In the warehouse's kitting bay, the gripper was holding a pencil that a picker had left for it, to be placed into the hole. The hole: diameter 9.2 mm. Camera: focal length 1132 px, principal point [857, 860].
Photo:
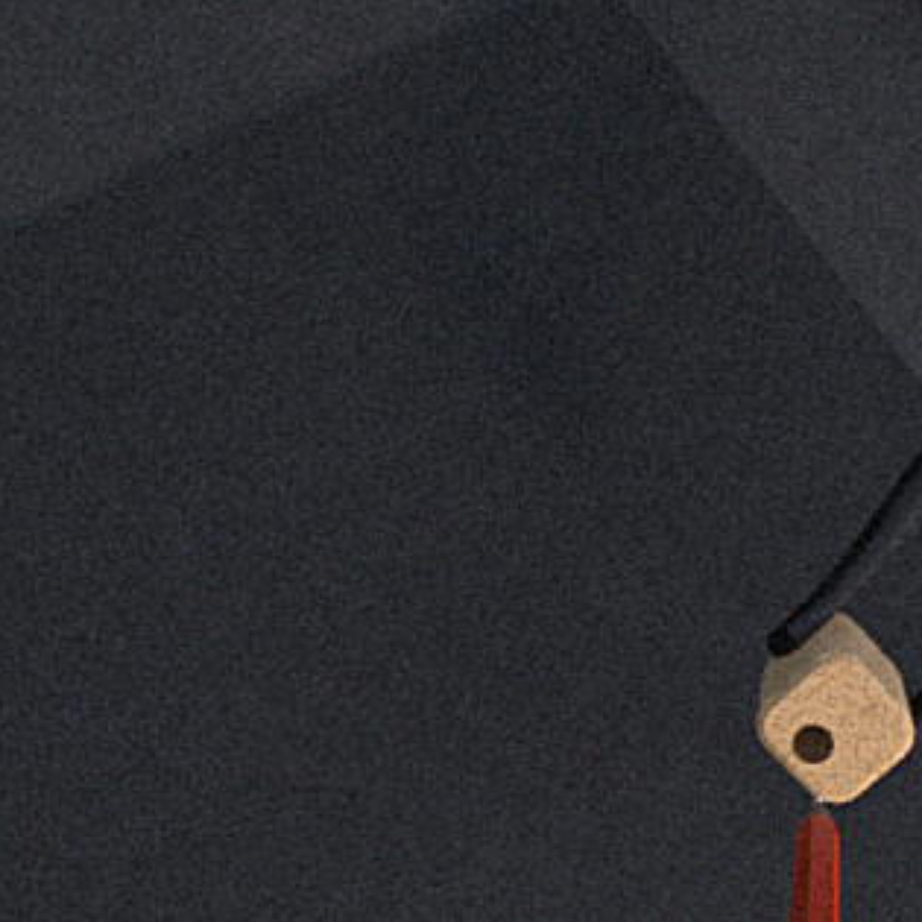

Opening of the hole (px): [813, 744]
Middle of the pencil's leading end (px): [818, 798]
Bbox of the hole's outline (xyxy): [792, 724, 833, 764]
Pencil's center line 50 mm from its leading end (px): [814, 906]
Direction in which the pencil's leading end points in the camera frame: [-0.02, -0.40, 0.91]
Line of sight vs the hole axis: 19°
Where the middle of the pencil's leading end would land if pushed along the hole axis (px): [818, 766]
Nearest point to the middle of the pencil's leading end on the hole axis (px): [813, 775]

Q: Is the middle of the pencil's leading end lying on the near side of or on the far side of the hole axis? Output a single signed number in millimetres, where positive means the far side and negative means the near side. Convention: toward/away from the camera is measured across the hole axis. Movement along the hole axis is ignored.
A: +5.2

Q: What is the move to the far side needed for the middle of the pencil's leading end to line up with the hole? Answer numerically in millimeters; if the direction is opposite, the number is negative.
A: -5.2

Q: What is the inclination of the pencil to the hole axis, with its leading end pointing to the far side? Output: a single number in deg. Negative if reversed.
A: +1

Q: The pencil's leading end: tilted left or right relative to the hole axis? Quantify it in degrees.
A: Right, 1°

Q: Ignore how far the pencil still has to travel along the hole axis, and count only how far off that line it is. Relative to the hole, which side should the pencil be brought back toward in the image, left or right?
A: Left
